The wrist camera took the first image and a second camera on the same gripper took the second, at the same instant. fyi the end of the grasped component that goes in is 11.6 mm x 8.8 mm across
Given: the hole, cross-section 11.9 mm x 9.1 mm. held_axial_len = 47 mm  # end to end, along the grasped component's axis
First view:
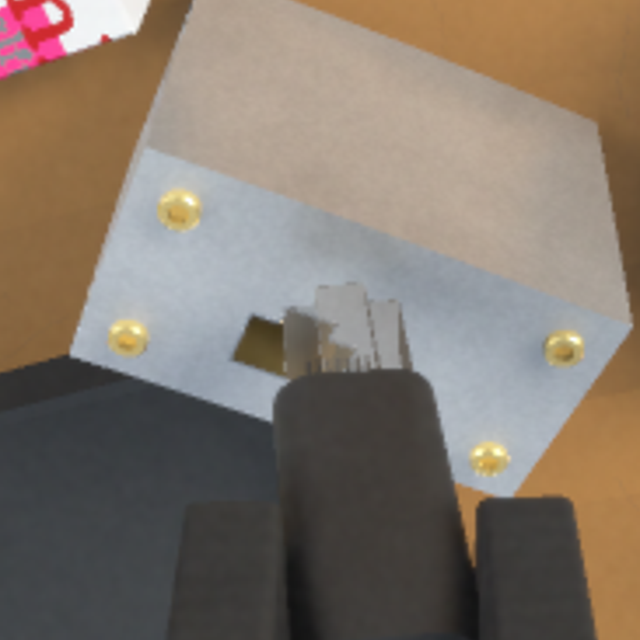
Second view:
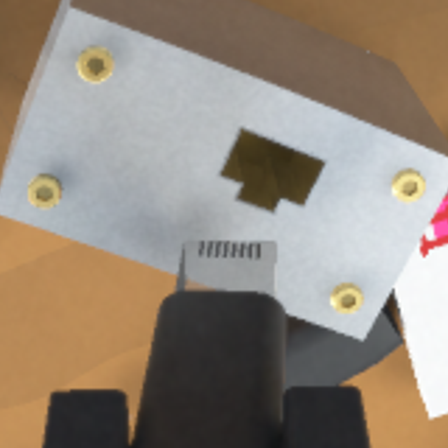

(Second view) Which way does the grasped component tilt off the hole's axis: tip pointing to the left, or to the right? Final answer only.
right

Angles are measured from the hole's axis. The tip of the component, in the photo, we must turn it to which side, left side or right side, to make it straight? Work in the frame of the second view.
left

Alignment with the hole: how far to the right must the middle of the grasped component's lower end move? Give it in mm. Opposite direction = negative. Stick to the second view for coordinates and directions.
7.7

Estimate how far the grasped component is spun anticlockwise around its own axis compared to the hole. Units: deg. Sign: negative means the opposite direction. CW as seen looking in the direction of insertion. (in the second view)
24

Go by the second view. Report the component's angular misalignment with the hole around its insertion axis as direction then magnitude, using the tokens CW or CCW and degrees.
CCW 24

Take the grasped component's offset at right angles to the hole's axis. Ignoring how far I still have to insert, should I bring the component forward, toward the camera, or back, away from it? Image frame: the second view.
I should bring it forward.

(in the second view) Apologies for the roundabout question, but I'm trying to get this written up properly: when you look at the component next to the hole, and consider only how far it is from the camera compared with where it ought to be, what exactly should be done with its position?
Move it closer to the camera

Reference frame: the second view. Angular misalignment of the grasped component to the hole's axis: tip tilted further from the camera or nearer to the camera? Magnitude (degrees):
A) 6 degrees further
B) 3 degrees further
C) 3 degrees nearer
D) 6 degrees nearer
C
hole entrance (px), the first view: (292, 354)
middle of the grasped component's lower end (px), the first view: (340, 329)
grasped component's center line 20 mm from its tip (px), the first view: (359, 455)
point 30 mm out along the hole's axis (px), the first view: (267, 558)
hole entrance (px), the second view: (273, 168)
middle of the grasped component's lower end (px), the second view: (231, 262)
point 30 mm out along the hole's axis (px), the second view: (303, 279)
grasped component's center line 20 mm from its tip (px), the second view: (219, 357)
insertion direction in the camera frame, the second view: [-0.07, -0.54, 0.84]
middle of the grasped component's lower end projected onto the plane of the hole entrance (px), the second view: (227, 236)
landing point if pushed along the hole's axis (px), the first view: (344, 284)

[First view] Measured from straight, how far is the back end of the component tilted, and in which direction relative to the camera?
5°, toward the camera

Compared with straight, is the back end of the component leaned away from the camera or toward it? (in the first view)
Toward the camera
